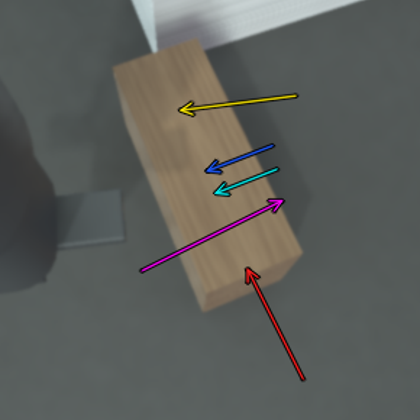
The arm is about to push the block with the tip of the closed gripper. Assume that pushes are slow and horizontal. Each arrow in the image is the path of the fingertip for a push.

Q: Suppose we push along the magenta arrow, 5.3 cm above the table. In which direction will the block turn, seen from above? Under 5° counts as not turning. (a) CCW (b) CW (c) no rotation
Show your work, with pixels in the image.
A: The push goes from [141, 270] to [281, 200].
In the image, it goes mostly right.
The center of mass is at [200, 178]. Projected to the push's height, it's at [200, 162].
The push's line passes below the center of mass.
Pushing right, below the center of mass, turns it counterclockwise.
Answer: a
